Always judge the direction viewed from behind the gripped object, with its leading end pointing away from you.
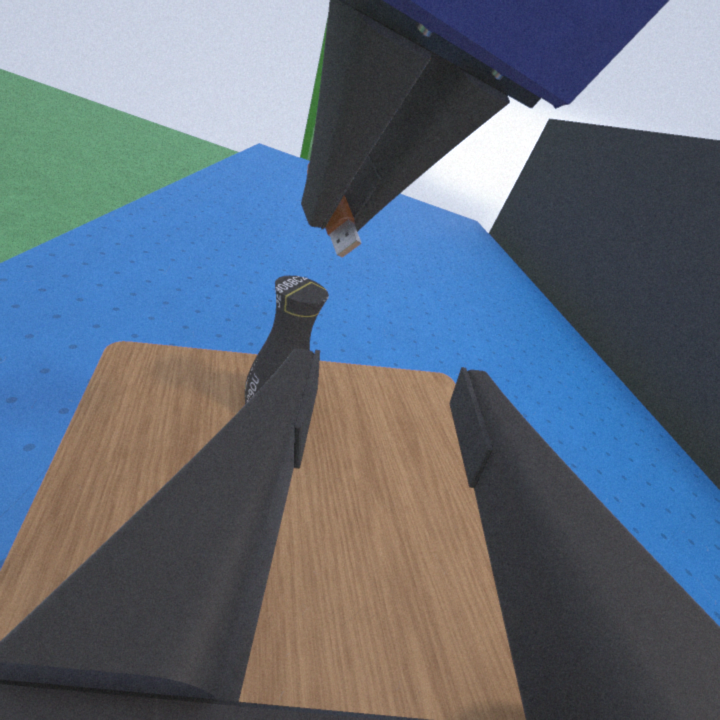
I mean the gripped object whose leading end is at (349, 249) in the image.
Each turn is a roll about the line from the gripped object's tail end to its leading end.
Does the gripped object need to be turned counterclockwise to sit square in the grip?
No
